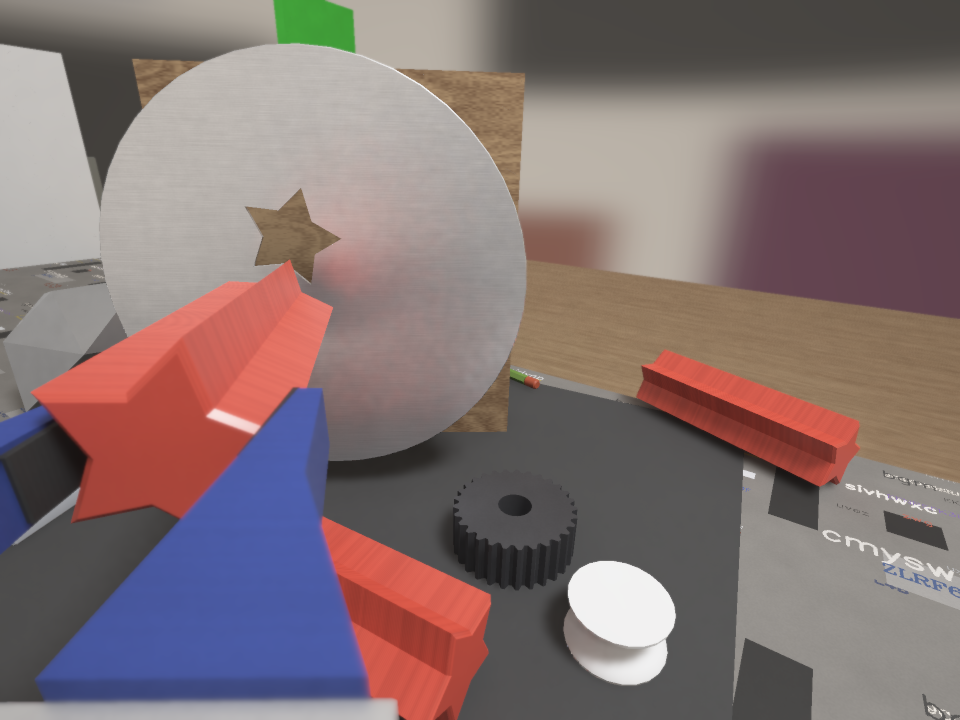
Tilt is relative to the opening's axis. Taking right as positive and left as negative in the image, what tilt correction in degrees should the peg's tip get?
9°
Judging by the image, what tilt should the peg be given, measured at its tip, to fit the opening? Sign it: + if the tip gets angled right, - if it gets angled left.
9°
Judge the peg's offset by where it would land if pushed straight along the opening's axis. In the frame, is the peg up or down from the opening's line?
It's down from the line in the frame.
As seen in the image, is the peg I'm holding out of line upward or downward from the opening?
downward
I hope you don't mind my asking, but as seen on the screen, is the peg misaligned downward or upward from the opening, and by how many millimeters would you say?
Downward, 24.6 mm
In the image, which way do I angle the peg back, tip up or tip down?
Tip up
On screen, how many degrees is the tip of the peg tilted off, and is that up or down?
4°, down
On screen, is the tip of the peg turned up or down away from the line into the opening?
down
